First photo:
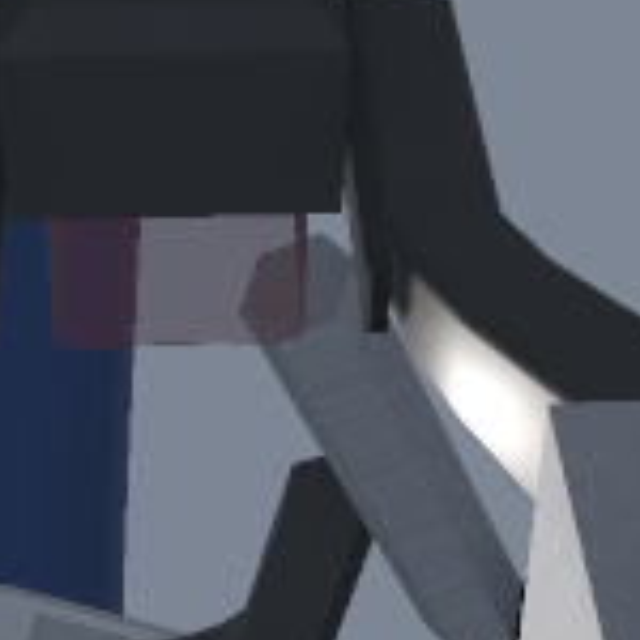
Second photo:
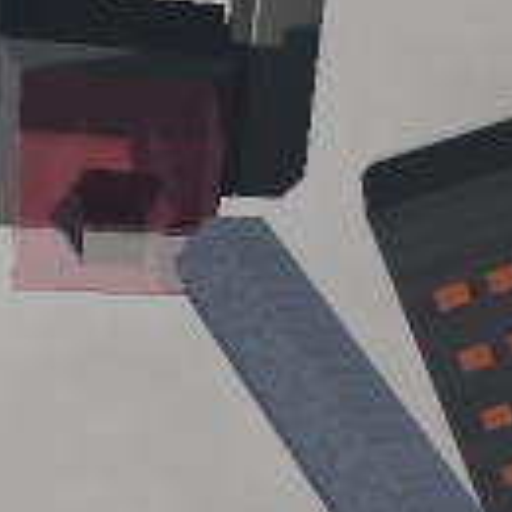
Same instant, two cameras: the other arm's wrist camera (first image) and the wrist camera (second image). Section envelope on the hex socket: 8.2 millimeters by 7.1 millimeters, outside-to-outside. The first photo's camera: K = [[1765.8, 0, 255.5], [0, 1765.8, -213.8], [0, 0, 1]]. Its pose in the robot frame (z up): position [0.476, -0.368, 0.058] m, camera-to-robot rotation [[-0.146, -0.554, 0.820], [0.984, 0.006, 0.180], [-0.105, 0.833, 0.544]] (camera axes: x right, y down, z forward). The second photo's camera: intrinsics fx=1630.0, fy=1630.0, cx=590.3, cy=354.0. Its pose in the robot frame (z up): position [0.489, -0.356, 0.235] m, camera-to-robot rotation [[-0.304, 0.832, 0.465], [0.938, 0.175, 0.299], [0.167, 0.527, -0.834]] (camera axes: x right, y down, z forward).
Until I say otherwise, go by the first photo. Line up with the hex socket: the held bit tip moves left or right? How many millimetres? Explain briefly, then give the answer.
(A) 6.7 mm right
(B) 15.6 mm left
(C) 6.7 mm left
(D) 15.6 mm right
Tip at [299, 285], hex socket at [179, 262]
Gap along the axis ≈ 2.8 mm
Pushed straight in, it lands at [300, 251]
Its miss has a component of 121.1 px right
Scale that way ≈ 17.97 px/mm
Offset = 121.1 / 17.97 = 6.7 mm
So: C
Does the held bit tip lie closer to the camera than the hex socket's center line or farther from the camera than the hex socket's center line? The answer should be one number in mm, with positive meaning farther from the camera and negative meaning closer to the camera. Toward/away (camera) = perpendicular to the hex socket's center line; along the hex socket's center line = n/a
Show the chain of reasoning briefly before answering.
The first photo: tip at [299, 285], hex socket at [179, 262]
The second photo: tip at [222, 253], hex socket at [117, 220]
Let g be the gap along the axis, d the offset away from the first photo's camera, and s the offset to the right in the first photo
s ≈ 6.7 mm
In the first photo it looks 1.5 mm out along the axis: 0.65 g - 0.76 d + 0.04 s = 1.5
In the second photo it looks 2.4 mm out along the axis: 0.48 g + 0.88 d + 0.05 s = 2.4
Solving: g = 2.8 mm, d = 0.8 mm
So: 0.8
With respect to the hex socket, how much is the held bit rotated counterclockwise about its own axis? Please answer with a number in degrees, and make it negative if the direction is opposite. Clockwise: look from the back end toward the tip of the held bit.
-7
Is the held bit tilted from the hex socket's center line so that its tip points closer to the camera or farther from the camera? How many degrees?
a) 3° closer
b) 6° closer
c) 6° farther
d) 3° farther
b
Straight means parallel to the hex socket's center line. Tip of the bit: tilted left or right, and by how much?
Left by 19°
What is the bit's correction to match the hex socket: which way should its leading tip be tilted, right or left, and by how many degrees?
Right, 19 degrees
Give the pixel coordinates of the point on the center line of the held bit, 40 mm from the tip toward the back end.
[468, 595]
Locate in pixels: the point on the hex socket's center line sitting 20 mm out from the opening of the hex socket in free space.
[184, 481]
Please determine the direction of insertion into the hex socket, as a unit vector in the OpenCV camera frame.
[0.01, -0.83, -0.56]
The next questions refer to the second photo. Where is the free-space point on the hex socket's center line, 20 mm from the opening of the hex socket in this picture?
[125, 387]
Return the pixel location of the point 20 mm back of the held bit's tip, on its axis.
[354, 441]
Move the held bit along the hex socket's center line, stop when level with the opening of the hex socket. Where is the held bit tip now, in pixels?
[219, 233]
